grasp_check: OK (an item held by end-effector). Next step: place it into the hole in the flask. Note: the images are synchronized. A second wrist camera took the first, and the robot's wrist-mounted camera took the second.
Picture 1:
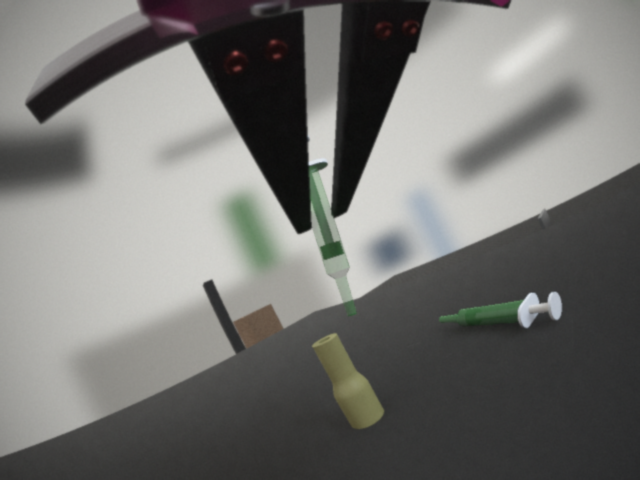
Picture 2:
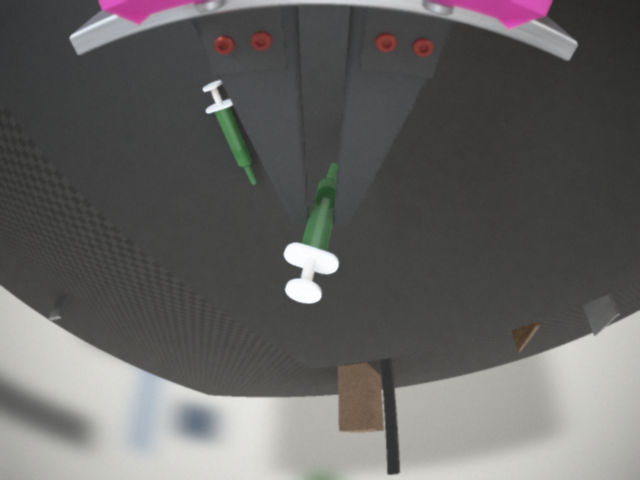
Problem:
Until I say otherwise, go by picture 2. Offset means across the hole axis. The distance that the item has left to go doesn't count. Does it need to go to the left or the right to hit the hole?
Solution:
right
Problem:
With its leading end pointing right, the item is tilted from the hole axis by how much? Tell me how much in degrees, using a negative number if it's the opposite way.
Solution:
8
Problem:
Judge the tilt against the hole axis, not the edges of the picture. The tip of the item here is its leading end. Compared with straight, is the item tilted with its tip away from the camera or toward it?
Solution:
It's tilted with its tip away from the camera.
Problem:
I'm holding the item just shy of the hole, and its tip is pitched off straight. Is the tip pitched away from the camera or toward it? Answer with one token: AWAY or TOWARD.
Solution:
AWAY
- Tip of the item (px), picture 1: (352, 314)
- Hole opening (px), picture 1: (324, 340)
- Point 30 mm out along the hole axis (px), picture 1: (292, 278)
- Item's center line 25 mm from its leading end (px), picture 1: (335, 260)
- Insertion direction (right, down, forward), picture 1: [0.45, 0.89, -0.09]
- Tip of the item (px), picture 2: (334, 165)
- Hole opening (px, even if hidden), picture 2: (362, 162)
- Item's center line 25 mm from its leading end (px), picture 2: (327, 192)
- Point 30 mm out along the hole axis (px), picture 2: (368, 196)
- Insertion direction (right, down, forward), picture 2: [0.00, -0.77, 0.64]
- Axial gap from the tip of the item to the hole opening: 4 mm
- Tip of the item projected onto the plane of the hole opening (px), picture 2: (334, 161)
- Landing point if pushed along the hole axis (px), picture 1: (356, 322)
